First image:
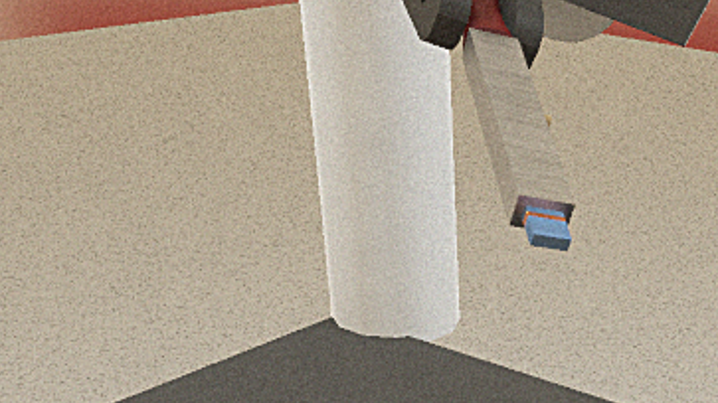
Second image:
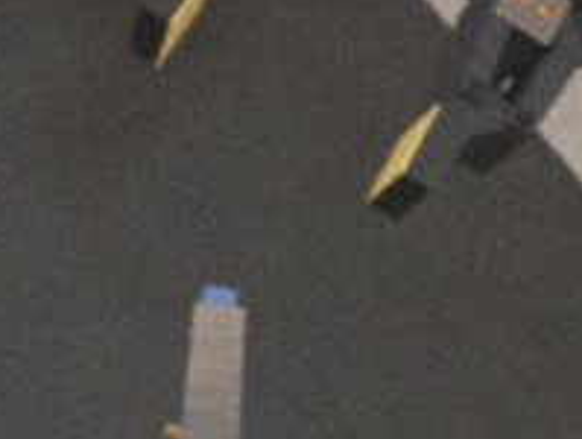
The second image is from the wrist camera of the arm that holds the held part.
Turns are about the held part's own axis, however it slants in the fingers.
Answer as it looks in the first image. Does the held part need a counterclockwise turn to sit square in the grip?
No
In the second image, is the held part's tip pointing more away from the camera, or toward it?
Away
